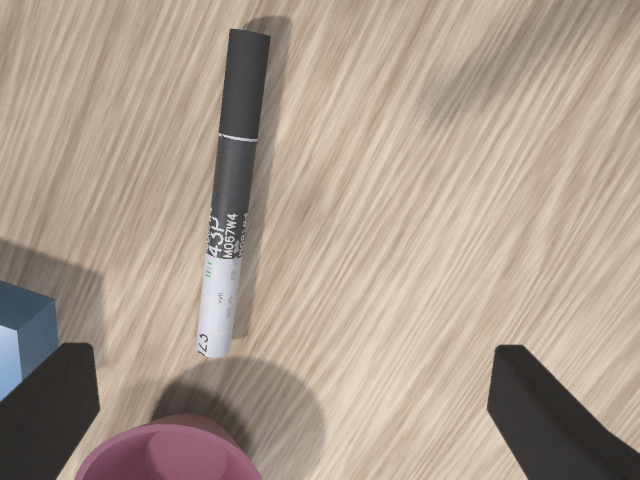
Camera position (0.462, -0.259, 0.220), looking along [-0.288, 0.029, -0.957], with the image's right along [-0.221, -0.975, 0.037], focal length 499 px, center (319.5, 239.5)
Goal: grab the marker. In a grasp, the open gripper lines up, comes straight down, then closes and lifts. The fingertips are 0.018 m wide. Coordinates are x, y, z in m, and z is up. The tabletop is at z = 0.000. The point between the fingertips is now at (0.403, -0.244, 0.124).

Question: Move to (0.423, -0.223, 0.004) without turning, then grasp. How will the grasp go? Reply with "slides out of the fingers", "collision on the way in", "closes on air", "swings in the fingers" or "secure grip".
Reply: secure grip

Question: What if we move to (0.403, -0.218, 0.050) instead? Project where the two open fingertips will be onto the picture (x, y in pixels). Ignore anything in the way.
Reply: (108, 280) and (348, 282)

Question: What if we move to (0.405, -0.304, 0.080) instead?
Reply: (349, 249) and (632, 252)

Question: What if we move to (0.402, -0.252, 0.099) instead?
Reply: (165, 322) and (486, 324)

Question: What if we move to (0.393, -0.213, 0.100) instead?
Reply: (37, 387) and (354, 387)
